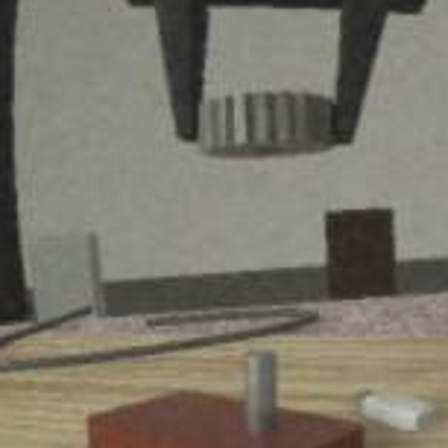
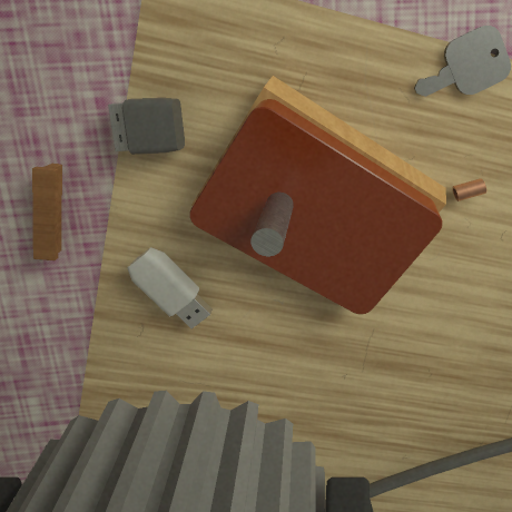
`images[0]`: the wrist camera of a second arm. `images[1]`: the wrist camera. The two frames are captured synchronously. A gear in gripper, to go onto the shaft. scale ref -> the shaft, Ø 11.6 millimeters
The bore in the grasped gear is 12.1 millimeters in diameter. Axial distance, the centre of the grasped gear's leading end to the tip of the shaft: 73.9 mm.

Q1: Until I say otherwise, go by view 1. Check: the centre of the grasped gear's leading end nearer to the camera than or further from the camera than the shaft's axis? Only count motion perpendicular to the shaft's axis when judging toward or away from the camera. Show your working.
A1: View 1: leading end at (267, 150), shaft at (260, 353)
View 2: leading end at (186, 490), shaft at (267, 242)
Let g be the gap along the axis, d the offset away from view 1's camera, and s the offset to the right in view 1
s ≈ 1.0 mm
In view 1 it looks 73.2 mm out along the axis: 0.98 g + 0.18 d = 73.2
In view 2 it looks 44.8 mm out along the axis: 0.57 g + 0.76 d + 0.31 s = 44.8
Solving: g = 74.2 mm, d = 2.9 mm
Answer: Further
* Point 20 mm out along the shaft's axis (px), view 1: (260, 298)
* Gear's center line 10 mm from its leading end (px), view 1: (266, 123)
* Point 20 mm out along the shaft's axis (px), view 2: (254, 279)
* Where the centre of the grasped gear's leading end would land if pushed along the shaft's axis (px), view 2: (265, 249)
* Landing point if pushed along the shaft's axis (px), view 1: (263, 351)
